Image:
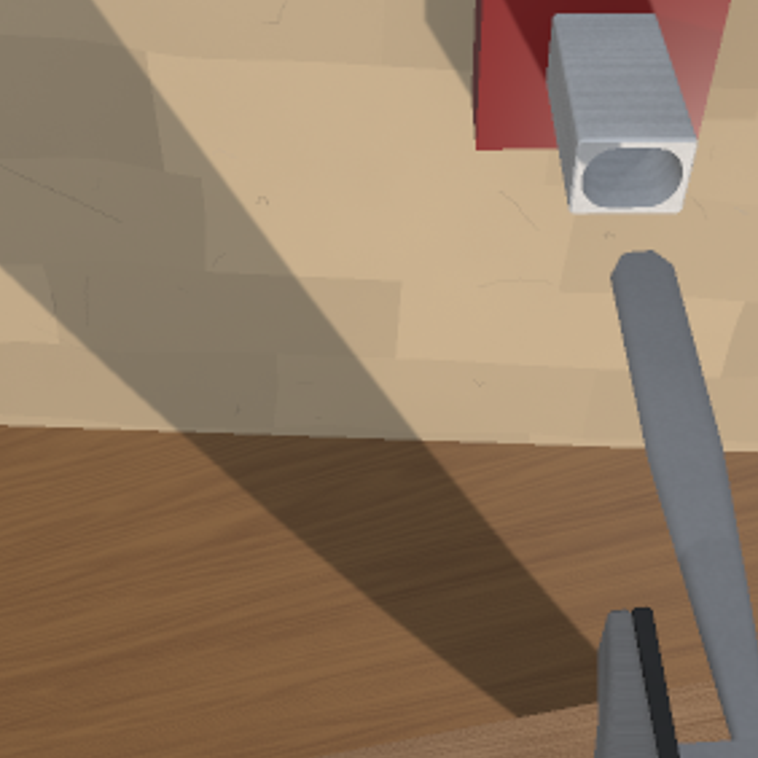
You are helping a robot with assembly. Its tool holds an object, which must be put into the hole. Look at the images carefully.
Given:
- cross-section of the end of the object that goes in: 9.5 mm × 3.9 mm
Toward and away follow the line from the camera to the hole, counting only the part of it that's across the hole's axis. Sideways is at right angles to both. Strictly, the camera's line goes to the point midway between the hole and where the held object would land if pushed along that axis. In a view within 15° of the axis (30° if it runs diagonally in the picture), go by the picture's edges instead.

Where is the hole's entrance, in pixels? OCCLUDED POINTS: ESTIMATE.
(632, 178)
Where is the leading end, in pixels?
(638, 257)
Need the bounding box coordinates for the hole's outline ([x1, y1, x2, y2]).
[581, 148, 682, 207]
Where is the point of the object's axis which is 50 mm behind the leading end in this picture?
(698, 510)
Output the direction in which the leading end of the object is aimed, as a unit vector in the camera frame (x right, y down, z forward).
[-0.02, -0.81, 0.59]
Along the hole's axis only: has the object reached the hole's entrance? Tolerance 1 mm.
No
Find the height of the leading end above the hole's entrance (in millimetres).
11.6 mm
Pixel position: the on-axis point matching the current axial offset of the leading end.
(643, 223)
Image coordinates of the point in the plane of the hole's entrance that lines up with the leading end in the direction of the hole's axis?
(627, 213)
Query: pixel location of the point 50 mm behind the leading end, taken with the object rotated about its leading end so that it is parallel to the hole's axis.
(698, 510)
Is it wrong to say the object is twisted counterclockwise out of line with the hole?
No
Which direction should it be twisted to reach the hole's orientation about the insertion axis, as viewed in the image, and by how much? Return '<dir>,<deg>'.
clockwise,6
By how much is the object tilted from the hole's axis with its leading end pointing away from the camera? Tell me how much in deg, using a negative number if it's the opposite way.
0
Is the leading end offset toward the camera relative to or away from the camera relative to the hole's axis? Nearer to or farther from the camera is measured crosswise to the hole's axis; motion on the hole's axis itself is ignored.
Away
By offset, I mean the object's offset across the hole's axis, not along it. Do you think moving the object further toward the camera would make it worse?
No
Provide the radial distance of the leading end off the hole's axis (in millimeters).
5.9 mm
